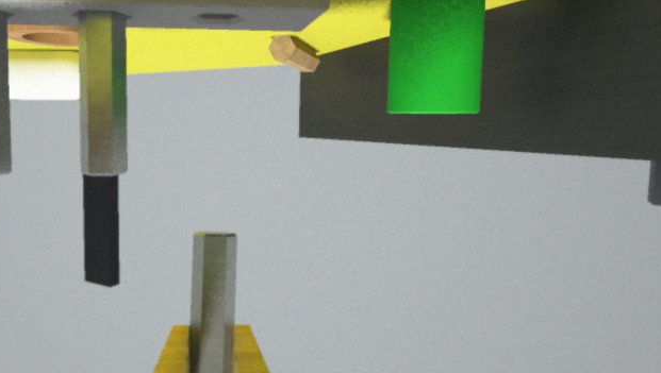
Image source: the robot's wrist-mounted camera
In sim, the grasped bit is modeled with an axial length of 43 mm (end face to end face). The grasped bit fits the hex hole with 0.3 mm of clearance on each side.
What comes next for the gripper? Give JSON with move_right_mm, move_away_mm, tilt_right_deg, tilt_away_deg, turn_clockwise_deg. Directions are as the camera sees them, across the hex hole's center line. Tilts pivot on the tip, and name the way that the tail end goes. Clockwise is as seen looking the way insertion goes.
{"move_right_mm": 0.2, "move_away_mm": -1.5, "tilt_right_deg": 2, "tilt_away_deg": 8, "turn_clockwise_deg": 3}
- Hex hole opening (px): (217, 19)
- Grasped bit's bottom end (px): (215, 232)
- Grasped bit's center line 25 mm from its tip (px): (211, 350)
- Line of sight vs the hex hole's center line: 79°
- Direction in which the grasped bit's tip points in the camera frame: [0.03, -1.00, 0.06]

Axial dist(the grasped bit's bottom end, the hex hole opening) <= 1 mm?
No
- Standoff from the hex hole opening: 45 mm
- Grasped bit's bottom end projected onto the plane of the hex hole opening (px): (216, 20)
